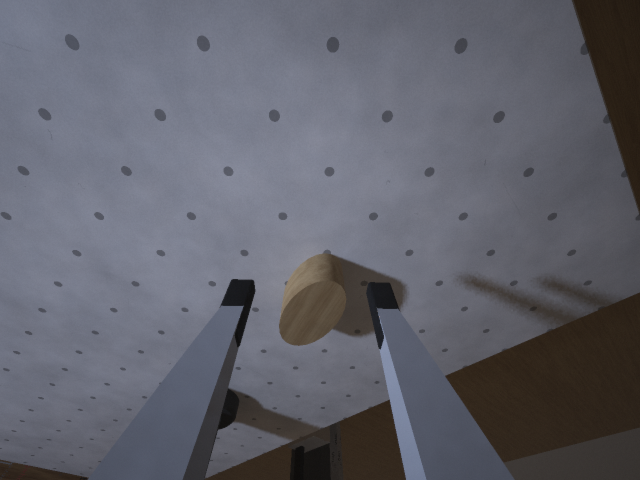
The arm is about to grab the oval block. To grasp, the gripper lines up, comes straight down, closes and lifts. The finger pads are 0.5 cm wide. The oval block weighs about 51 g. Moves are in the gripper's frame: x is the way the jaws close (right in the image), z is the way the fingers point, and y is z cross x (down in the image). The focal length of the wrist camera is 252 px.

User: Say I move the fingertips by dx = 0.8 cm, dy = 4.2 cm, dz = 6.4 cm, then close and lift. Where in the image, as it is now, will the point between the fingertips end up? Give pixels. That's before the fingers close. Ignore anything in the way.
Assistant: [322, 267]

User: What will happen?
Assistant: A finger catches its edge, and pushes it aside.
